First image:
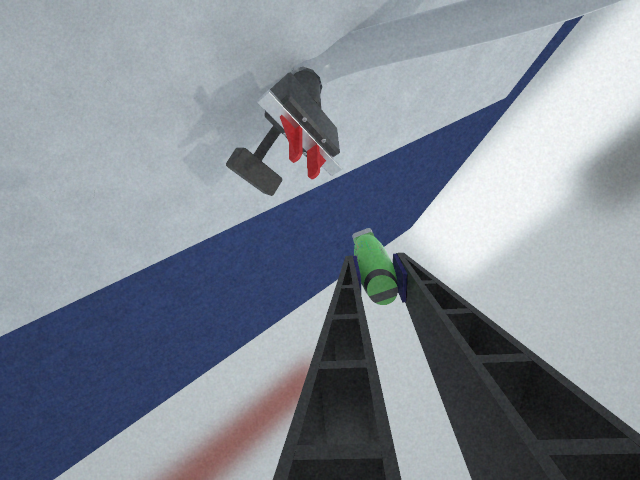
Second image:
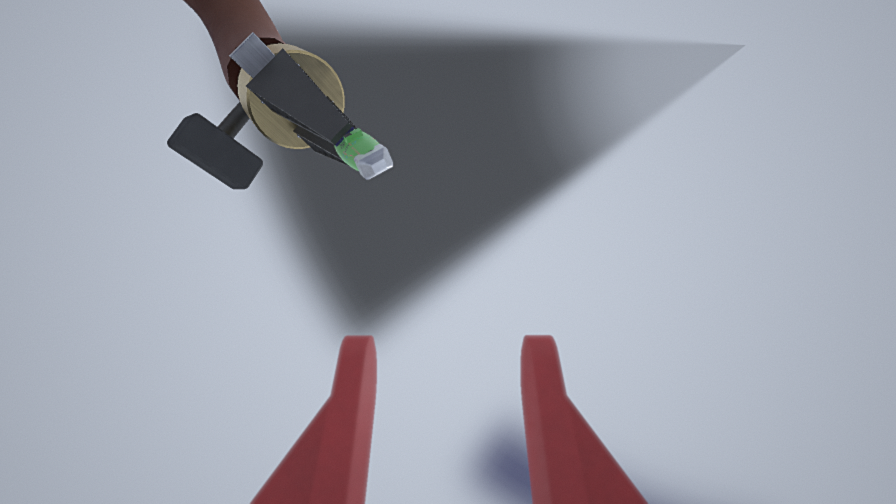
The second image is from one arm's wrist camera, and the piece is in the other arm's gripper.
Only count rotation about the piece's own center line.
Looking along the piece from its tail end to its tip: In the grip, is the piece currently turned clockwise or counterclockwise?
Counterclockwise
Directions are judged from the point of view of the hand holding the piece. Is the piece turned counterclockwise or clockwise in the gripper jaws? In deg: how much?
Counterclockwise, 18 degrees
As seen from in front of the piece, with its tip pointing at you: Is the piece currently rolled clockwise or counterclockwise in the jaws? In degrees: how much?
Clockwise, 18 degrees
